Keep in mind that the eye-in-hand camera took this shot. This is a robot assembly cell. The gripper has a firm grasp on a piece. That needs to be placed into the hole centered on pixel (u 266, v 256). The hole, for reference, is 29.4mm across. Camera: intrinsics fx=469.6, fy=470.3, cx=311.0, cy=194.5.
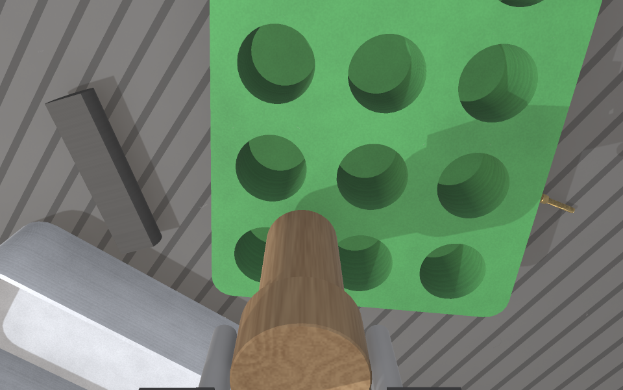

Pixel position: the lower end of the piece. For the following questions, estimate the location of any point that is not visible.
(301, 241)
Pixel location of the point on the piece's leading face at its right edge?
(336, 246)
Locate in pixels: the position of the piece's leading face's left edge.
(267, 237)
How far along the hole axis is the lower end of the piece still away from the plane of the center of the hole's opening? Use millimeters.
14.0 mm
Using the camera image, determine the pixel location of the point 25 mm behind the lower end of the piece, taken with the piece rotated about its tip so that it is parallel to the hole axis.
(298, 276)
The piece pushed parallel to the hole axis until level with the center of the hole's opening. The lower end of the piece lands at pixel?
(303, 225)
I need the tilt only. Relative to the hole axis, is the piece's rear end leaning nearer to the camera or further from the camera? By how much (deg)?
2° nearer
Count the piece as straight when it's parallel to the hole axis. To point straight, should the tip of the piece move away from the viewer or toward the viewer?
toward
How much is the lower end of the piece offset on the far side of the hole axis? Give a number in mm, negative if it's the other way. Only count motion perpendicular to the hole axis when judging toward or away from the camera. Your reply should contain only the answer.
-18.1
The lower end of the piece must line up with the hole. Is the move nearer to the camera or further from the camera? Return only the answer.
further
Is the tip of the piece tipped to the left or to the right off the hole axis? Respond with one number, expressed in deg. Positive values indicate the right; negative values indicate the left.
-2
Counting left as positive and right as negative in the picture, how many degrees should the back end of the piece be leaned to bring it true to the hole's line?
2°
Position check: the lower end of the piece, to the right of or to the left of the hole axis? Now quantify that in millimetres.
13.8 mm right
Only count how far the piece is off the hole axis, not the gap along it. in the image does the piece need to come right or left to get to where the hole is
left
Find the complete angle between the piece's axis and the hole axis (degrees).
3
